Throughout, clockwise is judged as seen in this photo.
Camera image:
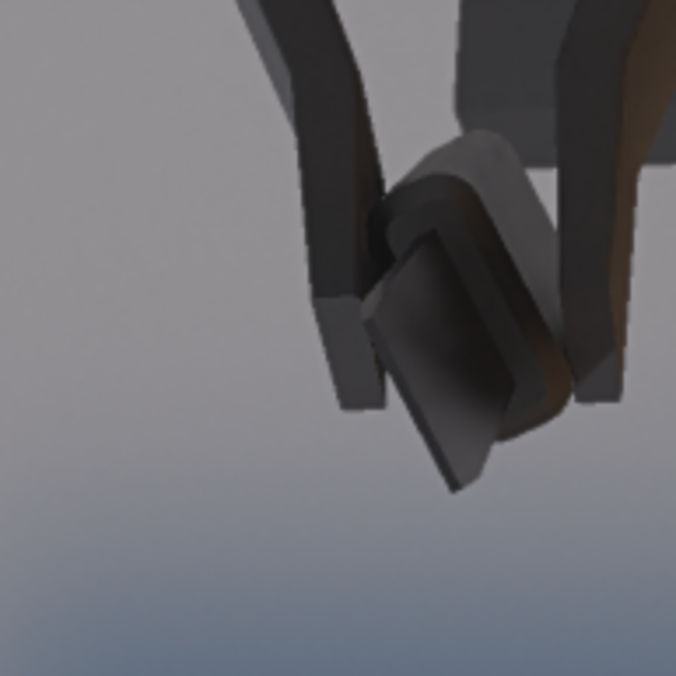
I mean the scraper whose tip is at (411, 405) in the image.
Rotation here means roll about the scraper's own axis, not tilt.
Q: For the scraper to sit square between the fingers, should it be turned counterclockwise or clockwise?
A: clockwise
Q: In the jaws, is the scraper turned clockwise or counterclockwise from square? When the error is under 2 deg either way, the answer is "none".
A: counterclockwise
